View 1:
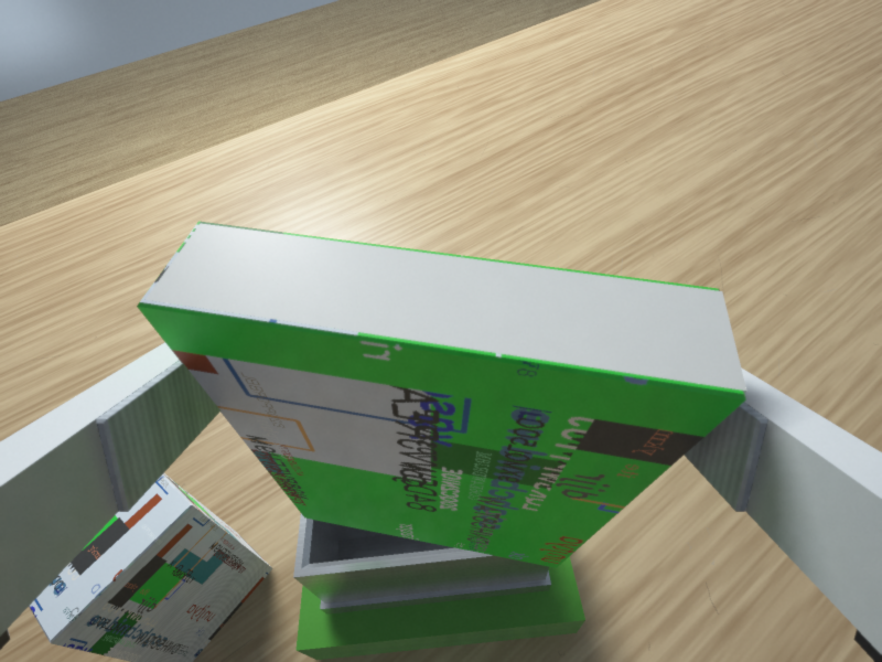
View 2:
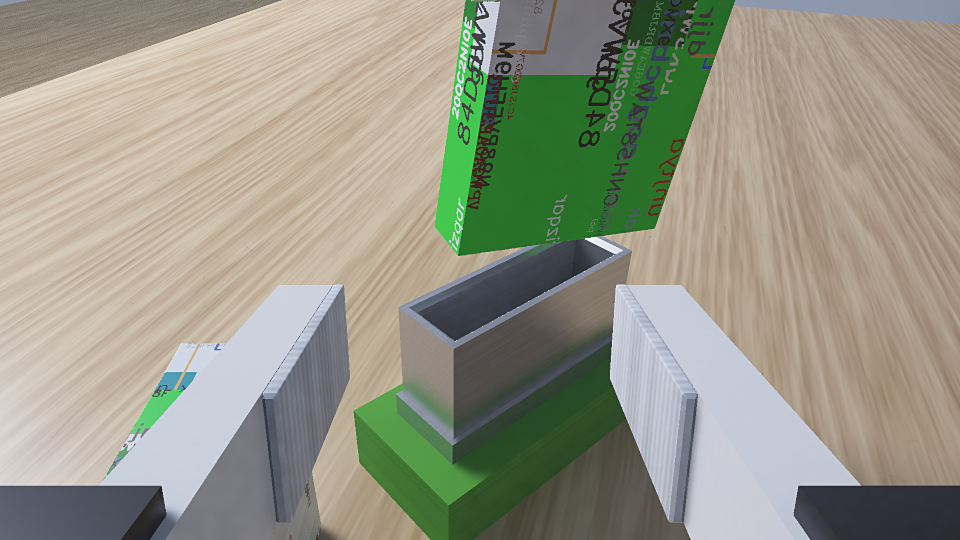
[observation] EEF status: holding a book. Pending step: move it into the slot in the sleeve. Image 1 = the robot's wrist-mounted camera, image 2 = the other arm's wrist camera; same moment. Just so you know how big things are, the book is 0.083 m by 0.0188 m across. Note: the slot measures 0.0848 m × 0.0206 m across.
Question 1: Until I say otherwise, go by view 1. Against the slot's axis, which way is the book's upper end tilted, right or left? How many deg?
right, 4°
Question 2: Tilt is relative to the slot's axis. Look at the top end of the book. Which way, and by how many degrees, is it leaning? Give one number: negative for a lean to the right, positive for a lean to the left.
-4°
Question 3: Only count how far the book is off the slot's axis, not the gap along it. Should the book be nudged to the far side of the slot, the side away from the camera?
Yes
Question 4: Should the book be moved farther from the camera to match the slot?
Yes
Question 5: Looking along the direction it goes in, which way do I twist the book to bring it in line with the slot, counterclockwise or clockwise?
Twist it 15° counterclockwise.
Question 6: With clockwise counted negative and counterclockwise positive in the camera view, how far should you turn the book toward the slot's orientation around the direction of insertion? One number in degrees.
+15°
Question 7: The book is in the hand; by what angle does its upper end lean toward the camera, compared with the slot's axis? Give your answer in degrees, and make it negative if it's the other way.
6
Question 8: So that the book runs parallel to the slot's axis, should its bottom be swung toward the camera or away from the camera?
toward
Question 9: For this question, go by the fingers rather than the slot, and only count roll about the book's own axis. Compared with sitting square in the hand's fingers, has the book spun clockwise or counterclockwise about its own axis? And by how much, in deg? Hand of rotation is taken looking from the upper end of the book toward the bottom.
clockwise, 10°
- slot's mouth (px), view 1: (420,520)
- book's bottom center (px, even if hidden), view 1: (432,513)
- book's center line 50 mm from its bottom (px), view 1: (432,456)
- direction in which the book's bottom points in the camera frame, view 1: [0.00, 0.60, 0.80]
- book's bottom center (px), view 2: (550,228)
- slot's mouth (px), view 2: (523,276)
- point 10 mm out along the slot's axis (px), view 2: (525,254)
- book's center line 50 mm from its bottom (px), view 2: (584,92)
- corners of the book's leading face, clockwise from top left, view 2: (435,228), (624,206), (653,229), (457,256)
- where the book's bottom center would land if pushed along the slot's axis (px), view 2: (545,277)
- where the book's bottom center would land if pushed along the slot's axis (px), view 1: (437,533)
